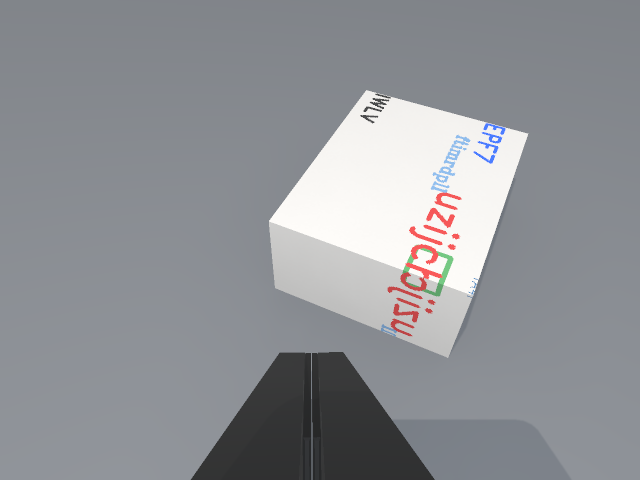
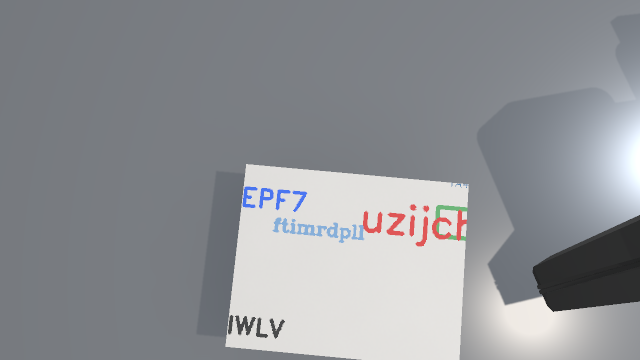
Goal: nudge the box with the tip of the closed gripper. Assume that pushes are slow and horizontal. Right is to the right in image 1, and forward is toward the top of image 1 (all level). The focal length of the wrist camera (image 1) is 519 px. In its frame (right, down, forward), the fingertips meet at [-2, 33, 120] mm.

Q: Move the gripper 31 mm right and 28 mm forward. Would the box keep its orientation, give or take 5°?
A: No
